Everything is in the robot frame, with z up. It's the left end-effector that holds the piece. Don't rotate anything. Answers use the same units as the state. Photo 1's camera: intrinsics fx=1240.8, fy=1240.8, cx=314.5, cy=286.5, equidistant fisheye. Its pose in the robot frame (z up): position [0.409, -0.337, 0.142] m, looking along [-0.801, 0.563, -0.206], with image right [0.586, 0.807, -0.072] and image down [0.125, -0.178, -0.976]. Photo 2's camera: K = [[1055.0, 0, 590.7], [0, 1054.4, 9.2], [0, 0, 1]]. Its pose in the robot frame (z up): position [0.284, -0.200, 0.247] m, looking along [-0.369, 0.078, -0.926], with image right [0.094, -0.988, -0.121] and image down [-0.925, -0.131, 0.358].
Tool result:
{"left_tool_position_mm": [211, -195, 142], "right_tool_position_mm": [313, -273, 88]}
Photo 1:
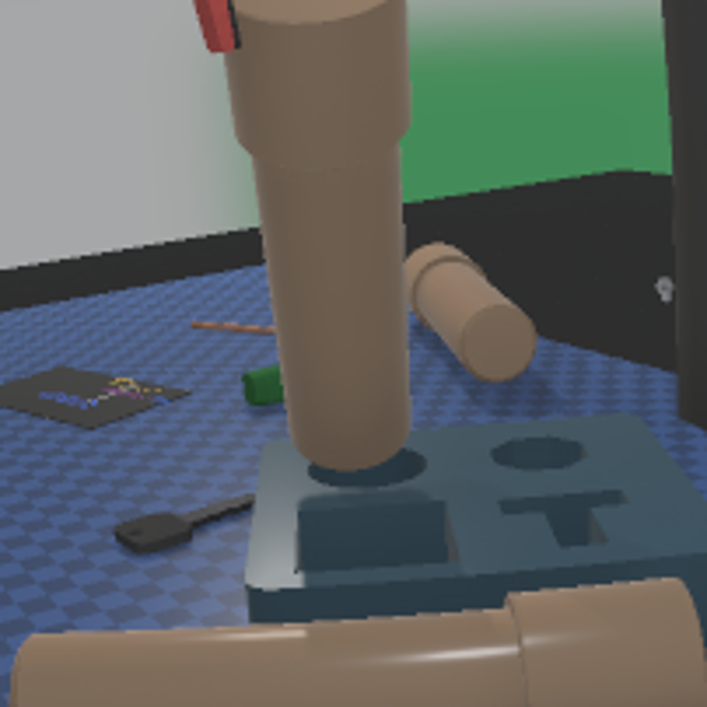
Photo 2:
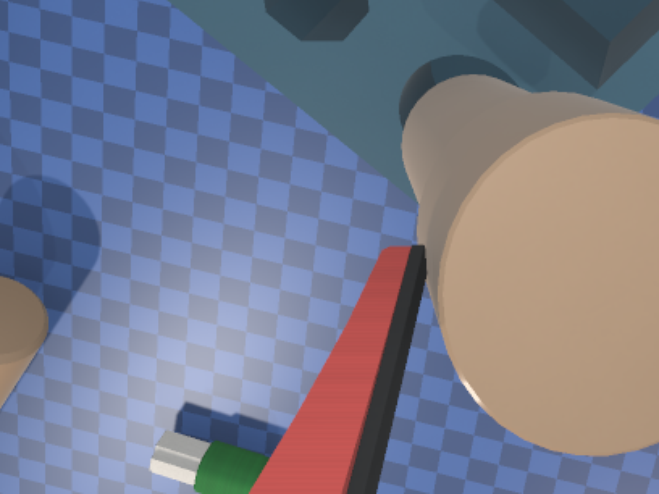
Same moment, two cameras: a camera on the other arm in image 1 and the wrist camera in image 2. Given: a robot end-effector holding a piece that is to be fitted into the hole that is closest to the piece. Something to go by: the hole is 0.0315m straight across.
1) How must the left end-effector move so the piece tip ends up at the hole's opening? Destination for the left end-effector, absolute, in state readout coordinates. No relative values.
[211, -191, 131]
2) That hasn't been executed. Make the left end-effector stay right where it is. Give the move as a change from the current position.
[0, 0, 0]
